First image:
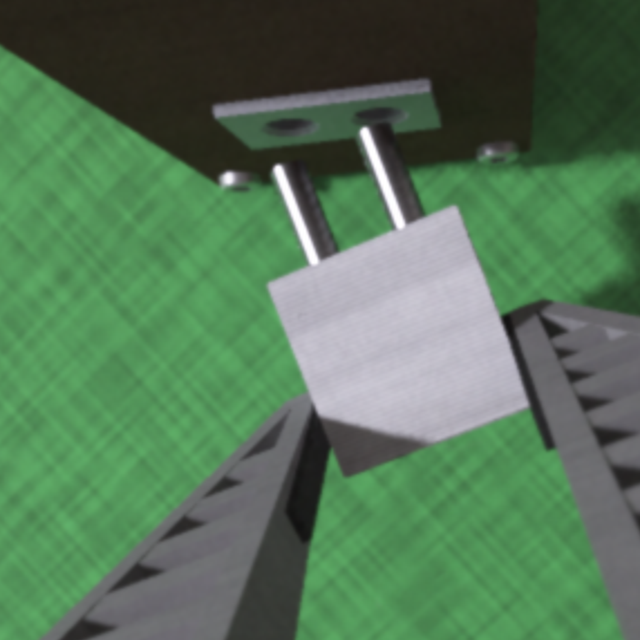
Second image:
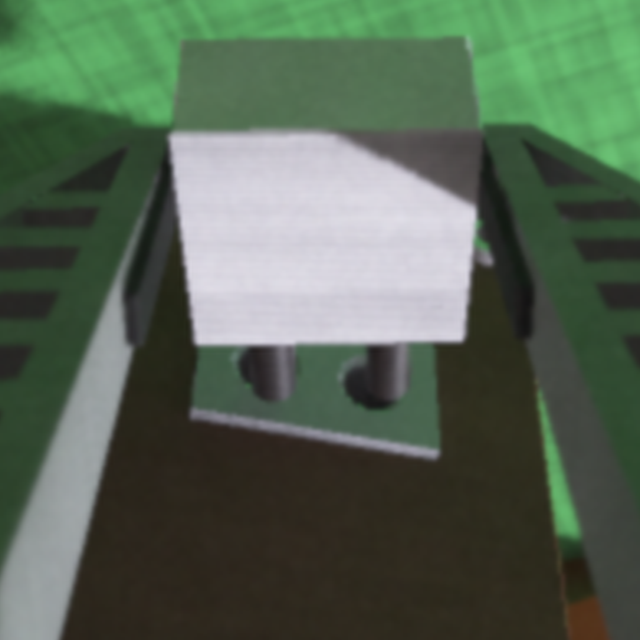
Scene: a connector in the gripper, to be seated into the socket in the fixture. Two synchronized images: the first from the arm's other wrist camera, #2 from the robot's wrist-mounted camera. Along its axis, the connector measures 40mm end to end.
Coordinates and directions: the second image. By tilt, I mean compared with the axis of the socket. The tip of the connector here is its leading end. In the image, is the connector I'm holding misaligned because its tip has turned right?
Yes
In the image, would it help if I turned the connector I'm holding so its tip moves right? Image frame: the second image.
No
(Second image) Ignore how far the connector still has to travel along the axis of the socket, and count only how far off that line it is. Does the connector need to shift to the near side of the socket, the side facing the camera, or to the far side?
far
